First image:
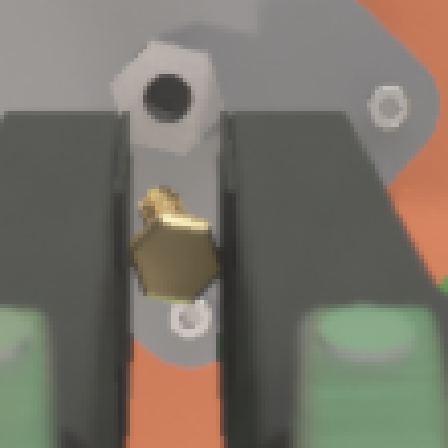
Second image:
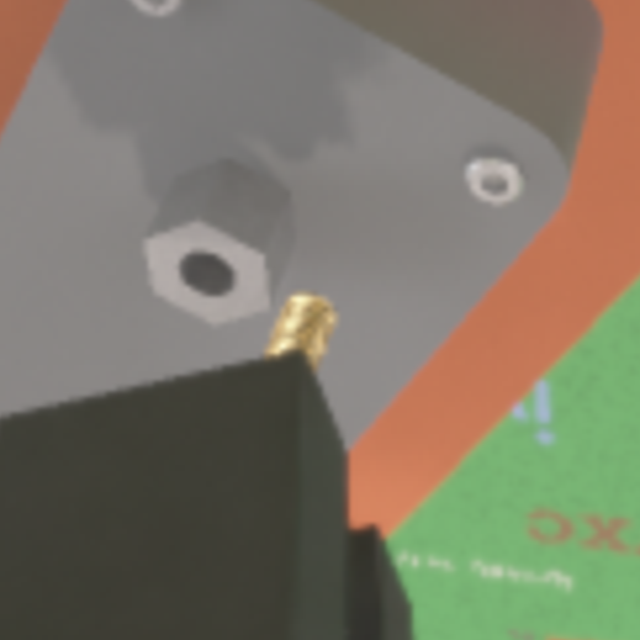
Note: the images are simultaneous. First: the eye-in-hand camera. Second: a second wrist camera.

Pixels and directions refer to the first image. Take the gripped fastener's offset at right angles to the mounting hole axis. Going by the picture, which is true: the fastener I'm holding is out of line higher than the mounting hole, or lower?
lower

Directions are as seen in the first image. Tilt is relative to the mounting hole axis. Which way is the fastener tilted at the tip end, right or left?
Left

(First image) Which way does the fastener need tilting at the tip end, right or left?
Right
